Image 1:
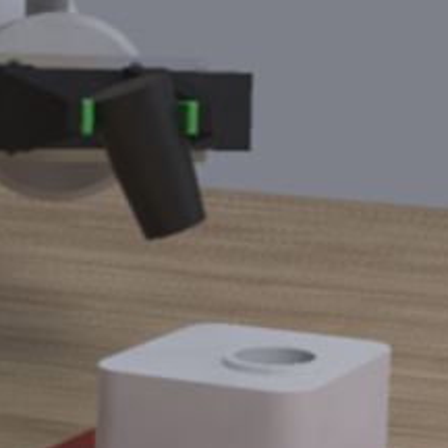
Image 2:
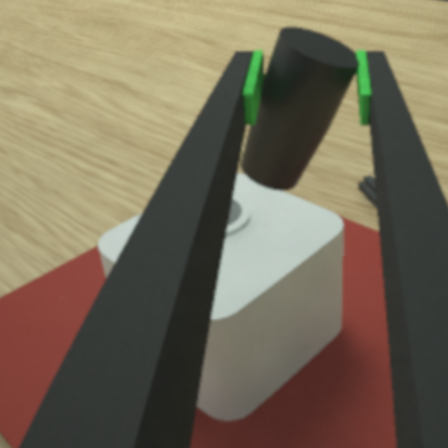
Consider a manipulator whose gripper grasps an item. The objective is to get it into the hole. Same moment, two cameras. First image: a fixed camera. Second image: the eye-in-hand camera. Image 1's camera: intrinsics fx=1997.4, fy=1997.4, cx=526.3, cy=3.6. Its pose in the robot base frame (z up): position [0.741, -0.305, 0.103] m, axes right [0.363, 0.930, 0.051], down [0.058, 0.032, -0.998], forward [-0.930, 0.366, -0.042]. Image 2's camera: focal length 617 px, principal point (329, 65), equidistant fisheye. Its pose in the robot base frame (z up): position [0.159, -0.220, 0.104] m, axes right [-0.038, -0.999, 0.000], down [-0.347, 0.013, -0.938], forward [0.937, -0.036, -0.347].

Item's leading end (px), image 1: (175, 227)
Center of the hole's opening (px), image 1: (275, 355)
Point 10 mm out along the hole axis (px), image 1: (277, 311)
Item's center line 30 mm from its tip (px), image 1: (132, 105)
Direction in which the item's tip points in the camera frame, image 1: [0.30, 0.94, 0.15]
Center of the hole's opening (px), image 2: (210, 211)
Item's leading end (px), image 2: (269, 172)
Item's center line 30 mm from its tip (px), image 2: (313, 63)
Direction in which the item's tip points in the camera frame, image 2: [-0.36, 0.87, 0.33]
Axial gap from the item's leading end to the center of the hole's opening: 26 mm
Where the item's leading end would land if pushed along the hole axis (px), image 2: (274, 255)
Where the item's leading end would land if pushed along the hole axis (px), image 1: (170, 338)
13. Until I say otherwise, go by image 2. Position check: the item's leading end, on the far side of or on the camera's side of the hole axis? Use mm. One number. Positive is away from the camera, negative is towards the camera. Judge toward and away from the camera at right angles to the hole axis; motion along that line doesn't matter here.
-23
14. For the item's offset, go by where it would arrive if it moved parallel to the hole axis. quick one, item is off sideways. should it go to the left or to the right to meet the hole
to the left
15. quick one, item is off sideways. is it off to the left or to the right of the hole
to the right
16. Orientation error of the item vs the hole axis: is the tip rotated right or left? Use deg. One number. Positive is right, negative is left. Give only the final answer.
-21
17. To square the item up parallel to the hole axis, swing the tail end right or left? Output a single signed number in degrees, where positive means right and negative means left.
-21
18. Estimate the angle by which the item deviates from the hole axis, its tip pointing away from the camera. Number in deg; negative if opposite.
4
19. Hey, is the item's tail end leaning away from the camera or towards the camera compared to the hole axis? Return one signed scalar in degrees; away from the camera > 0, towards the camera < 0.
-4
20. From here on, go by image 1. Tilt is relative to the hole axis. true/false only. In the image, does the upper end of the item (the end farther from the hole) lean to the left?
true
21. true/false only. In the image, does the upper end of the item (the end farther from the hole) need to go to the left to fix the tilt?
false
